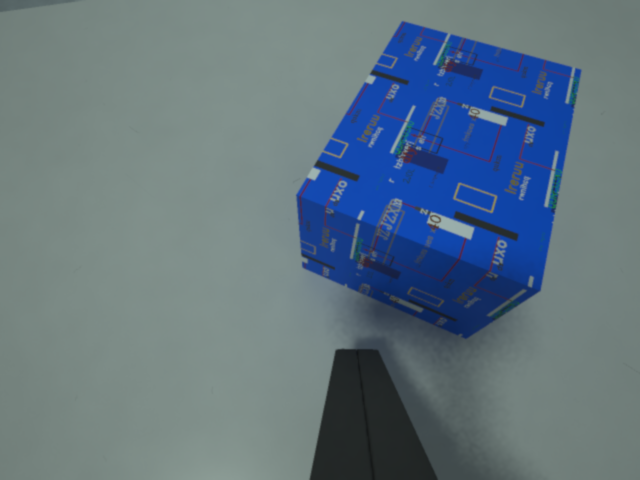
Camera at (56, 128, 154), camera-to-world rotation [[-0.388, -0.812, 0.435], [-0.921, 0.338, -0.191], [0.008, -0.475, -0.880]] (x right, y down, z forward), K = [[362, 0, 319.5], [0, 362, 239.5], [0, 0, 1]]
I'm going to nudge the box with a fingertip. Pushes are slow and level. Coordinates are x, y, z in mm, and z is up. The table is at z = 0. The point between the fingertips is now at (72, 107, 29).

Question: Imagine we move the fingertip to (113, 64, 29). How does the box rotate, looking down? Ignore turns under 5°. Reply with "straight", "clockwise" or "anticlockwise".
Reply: straight

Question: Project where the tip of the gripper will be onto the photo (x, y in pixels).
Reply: (409, 219)
